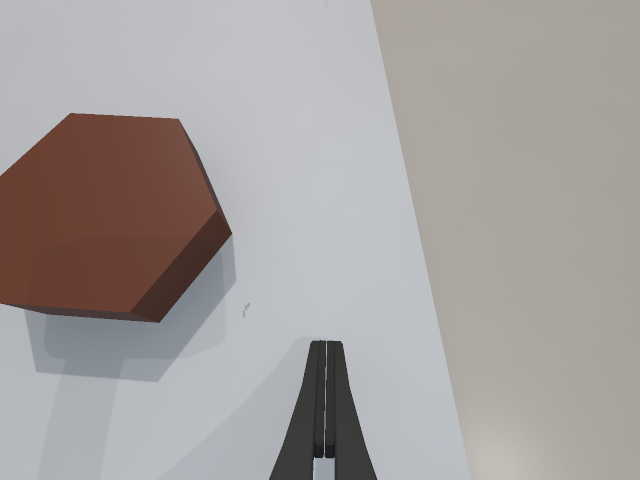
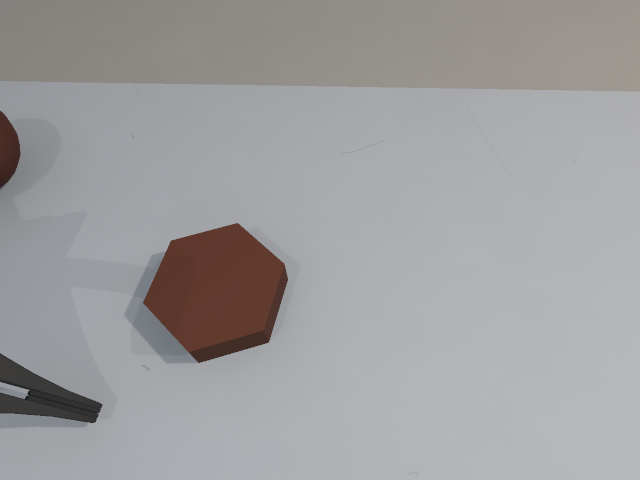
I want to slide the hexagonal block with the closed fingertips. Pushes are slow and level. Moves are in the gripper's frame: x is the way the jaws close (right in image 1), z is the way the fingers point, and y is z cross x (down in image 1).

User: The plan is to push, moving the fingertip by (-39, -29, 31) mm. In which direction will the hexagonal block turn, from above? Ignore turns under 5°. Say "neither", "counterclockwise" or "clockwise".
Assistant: counterclockwise

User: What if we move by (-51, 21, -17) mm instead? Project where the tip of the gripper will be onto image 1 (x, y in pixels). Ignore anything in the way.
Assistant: (130, 448)

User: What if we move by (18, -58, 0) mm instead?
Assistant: (421, 128)
